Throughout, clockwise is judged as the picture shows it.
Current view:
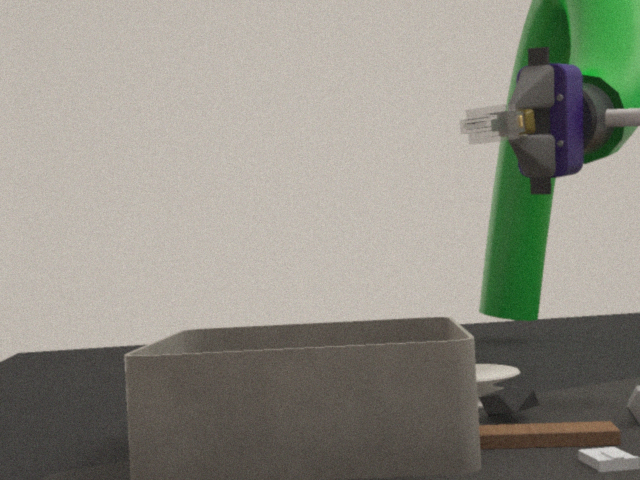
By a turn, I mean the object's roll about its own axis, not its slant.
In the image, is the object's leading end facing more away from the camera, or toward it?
toward

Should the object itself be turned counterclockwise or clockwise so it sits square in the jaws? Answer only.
clockwise
